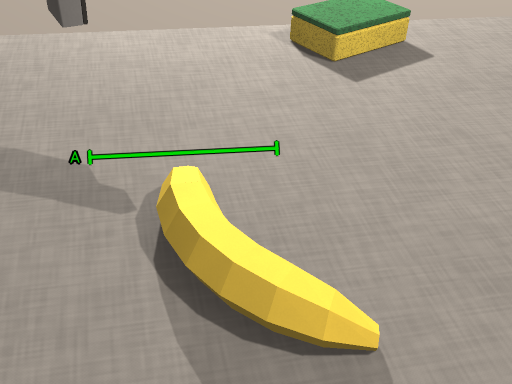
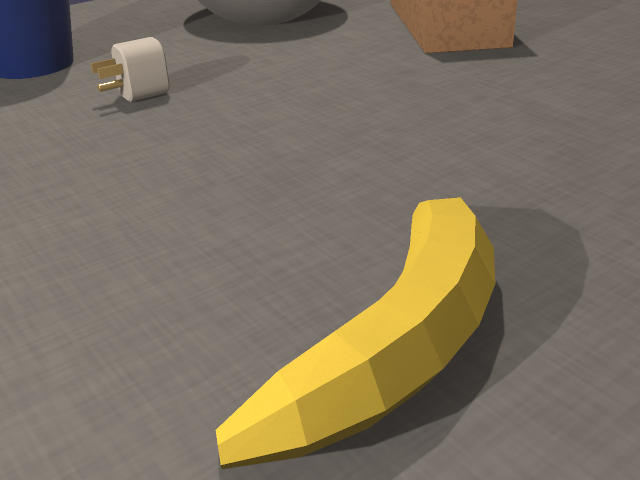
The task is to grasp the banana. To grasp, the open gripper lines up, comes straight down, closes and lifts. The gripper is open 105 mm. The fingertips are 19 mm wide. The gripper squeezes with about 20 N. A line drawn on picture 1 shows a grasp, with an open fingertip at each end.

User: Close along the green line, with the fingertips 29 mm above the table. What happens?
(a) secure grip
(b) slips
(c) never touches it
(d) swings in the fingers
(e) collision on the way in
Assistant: c
